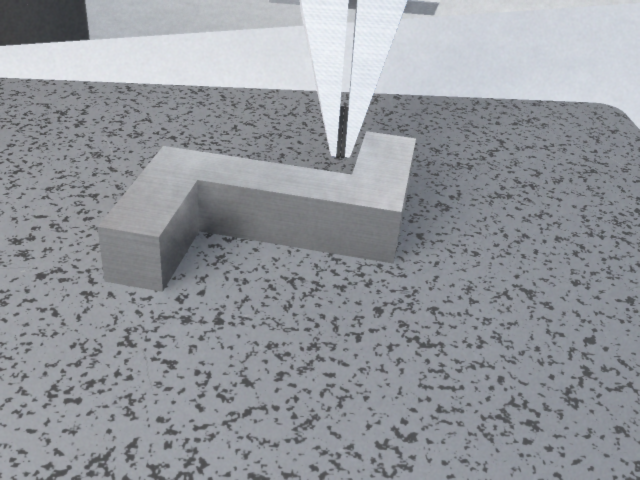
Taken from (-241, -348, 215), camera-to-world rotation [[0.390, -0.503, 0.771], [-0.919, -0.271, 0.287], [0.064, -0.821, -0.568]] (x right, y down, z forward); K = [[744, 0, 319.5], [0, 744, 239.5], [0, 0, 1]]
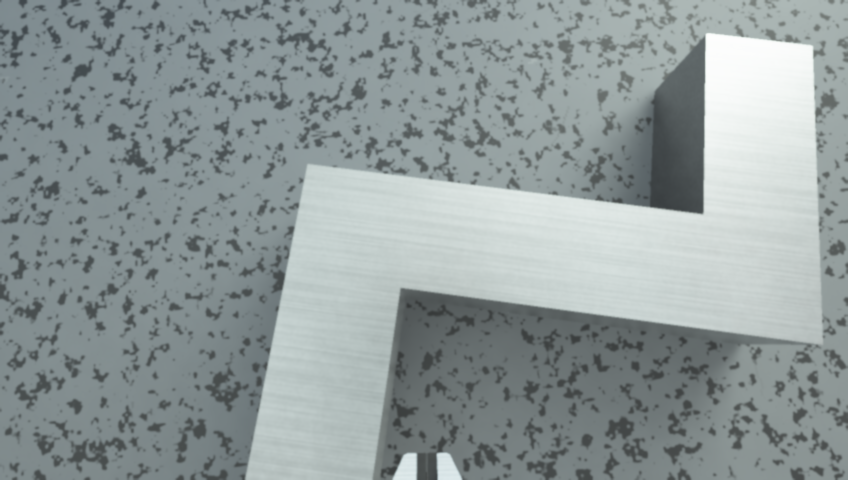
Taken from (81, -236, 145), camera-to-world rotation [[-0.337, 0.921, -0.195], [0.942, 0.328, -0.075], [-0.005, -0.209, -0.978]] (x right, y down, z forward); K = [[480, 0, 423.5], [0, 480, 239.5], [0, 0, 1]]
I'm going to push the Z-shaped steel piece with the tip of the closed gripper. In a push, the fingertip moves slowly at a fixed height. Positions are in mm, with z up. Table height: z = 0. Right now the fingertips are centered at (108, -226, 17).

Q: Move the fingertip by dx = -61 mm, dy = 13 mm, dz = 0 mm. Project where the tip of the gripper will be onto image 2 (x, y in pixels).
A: (547, 253)

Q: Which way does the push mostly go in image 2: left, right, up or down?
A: up

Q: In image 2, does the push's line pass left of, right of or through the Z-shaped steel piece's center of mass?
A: Through it

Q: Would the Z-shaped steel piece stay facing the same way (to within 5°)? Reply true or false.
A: true
